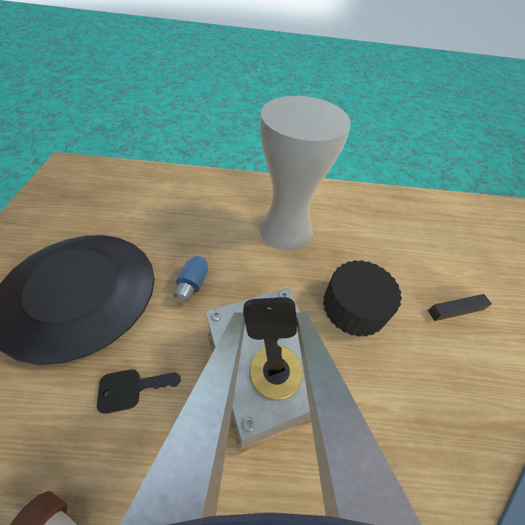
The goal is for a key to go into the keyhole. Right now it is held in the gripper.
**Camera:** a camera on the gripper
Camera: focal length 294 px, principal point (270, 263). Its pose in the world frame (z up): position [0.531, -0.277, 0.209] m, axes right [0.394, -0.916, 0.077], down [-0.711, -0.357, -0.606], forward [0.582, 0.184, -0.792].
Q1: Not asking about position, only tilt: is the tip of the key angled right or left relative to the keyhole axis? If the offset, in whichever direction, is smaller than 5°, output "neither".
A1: Right

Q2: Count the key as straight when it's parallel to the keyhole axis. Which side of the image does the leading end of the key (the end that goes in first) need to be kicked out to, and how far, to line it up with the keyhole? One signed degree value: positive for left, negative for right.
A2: 14°

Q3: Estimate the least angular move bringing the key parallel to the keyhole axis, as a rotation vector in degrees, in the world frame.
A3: [16, -12, 0]

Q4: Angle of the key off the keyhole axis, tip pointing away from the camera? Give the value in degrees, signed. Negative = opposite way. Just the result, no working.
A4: -14

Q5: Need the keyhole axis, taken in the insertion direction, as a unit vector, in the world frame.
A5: [0.00, 0.00, -1.00]

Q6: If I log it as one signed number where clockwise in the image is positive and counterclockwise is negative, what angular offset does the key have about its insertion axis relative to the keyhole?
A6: 21°

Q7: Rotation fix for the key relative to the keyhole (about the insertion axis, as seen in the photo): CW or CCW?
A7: CCW

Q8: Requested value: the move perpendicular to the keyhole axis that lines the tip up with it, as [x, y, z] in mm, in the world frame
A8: [-0.1, 0.1, 0.0]

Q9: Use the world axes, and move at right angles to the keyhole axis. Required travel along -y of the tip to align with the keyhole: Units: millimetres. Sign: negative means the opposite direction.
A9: -0.1
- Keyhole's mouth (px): (276, 370)
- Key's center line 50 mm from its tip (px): (268, 301)
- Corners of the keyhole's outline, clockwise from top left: (267, 370), (283, 364), (285, 370), (269, 376)
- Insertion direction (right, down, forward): [-0.08, 0.61, 0.79]
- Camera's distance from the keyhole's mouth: 17.3 cm
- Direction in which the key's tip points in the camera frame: [0.09, 0.81, 0.58]
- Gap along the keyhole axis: 3.5 mm
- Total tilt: 19°
